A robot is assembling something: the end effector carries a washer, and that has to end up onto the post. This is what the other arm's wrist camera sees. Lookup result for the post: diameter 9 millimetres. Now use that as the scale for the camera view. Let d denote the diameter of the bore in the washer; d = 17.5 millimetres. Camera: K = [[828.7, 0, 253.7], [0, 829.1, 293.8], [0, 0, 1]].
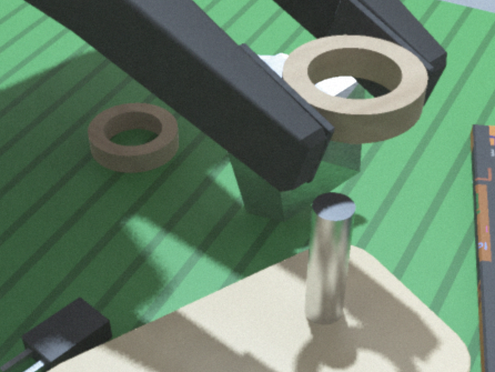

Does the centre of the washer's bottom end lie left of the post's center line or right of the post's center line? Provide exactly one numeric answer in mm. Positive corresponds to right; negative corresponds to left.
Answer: 1

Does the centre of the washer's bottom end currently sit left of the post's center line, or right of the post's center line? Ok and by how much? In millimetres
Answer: right, 1 mm

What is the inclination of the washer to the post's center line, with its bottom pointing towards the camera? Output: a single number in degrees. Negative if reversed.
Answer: 0.0

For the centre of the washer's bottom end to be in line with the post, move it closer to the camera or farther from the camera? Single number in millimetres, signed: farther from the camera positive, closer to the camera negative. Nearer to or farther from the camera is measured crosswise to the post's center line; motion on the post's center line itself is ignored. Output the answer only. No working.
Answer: -4
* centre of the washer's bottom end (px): (351, 102)
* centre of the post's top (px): (333, 206)
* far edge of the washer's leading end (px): (355, 64)
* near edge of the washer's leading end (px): (347, 144)
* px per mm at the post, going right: 4.9
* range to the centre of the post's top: 17.3 cm
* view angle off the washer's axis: 56.6 deg
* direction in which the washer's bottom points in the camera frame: [-0.01, 0.68, 0.73]
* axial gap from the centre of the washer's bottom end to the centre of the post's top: 22 mm
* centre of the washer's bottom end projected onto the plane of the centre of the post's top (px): (341, 193)
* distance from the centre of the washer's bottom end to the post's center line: 4 mm
